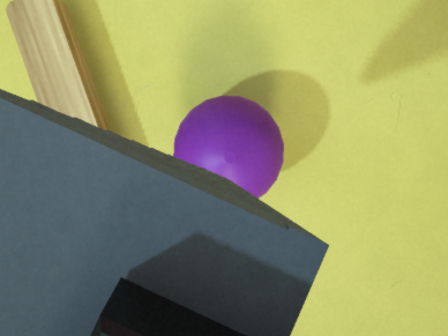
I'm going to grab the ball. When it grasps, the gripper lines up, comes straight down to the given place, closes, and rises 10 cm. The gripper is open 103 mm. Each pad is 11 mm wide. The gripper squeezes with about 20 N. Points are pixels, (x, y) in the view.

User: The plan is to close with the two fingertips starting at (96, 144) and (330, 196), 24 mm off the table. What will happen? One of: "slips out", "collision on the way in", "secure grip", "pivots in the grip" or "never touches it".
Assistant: secure grip
